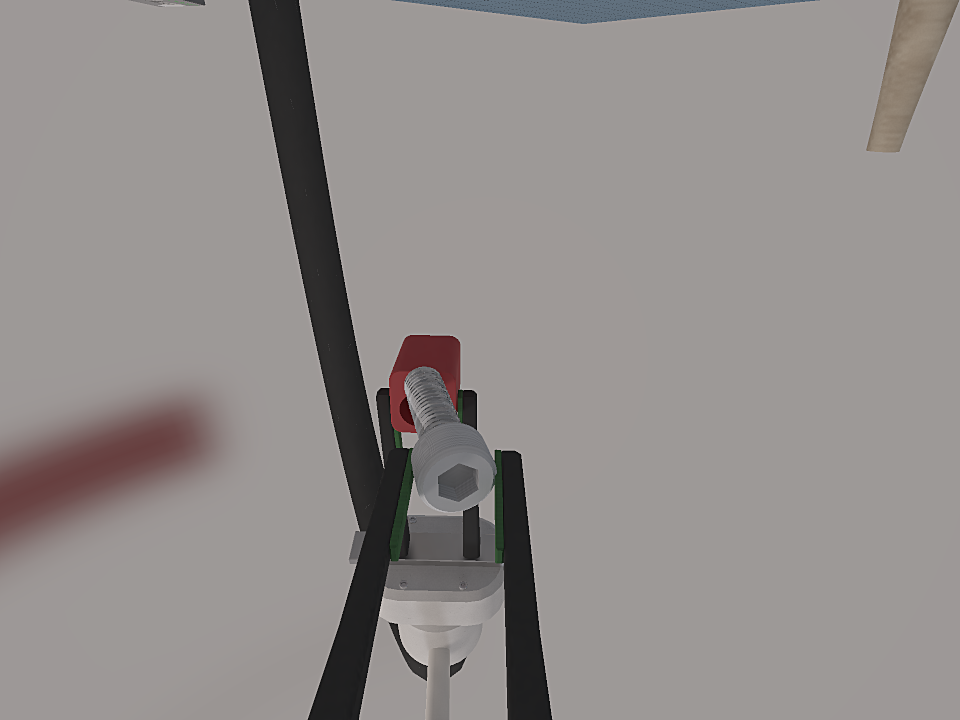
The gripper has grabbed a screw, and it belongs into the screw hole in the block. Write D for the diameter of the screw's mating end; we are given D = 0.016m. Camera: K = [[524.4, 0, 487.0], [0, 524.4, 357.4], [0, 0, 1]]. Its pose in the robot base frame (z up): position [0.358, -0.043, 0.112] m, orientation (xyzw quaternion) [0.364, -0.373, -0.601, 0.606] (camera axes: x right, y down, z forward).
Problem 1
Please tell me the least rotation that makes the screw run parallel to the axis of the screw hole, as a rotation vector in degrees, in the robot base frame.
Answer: [1, 1, 16]

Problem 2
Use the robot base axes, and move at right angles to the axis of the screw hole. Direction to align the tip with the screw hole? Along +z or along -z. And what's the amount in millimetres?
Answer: 14.9 mm +z

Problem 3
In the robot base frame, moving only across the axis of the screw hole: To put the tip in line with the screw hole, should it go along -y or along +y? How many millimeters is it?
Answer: 3.3 mm +y

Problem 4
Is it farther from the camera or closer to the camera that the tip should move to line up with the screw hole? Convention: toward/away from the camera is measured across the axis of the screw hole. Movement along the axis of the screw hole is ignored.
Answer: farther

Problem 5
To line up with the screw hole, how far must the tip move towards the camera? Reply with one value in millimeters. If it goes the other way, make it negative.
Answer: -15.3

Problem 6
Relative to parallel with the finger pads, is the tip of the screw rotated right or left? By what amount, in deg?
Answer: 16° left

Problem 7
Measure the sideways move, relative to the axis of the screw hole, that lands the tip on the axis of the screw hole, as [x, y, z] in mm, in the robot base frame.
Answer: [0.8, 3.3, 14.9]

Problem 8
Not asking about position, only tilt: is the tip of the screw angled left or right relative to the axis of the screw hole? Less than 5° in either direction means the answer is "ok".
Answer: left

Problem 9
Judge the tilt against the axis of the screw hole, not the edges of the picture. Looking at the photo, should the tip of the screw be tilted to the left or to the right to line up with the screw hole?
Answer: To the right.
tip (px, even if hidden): (422, 383)
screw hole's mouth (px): (418, 410)
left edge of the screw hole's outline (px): (399, 405)
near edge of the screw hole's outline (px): (422, 394)
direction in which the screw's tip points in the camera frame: [-0.27, -0.41, 0.87]
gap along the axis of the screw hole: 3.7 mm
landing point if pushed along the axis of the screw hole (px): (423, 379)
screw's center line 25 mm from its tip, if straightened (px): (415, 414)
